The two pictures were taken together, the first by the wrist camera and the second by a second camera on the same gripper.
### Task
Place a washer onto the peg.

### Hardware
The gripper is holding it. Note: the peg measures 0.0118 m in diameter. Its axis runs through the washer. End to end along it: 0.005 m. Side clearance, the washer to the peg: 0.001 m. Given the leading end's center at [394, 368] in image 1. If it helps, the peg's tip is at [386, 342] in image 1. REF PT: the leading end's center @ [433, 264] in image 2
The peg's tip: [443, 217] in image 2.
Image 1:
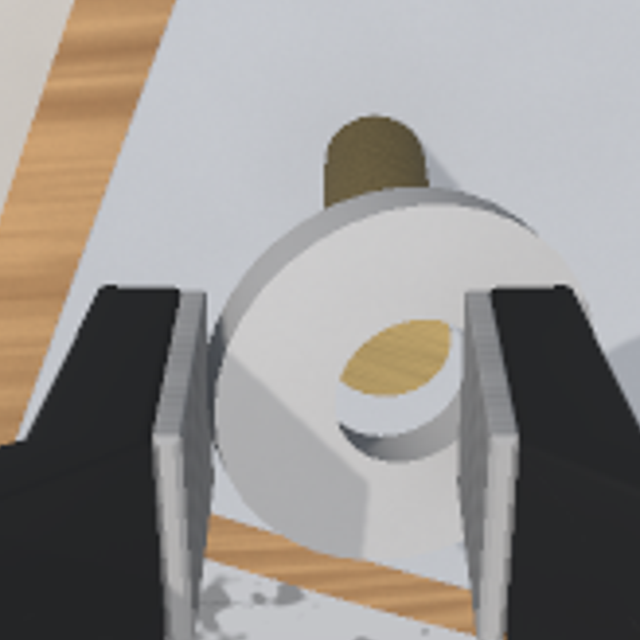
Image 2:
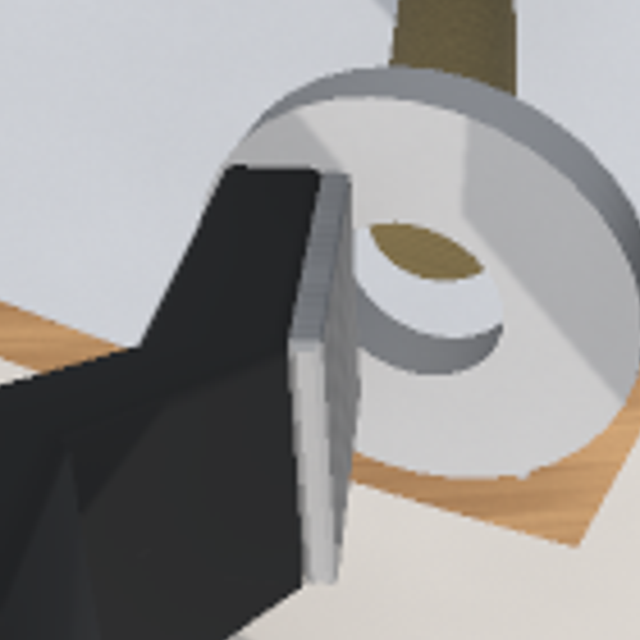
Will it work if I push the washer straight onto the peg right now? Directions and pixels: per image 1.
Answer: Not yet. Tilt the washer's rear end 17 degrees left and 3 degrees to the far side, pivoting on its leading end. Shift the washer 0.07 cm to the far side. Then slide it straight on.
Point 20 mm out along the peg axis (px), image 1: [394, 466]
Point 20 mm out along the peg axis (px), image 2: [433, 361]
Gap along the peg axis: 0.59 cm
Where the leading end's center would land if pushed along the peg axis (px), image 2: [436, 225]
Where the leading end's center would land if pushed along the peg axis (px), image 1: [392, 335]
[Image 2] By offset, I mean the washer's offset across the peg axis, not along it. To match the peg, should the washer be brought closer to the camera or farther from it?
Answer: Closer
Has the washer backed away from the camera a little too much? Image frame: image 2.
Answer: Yes
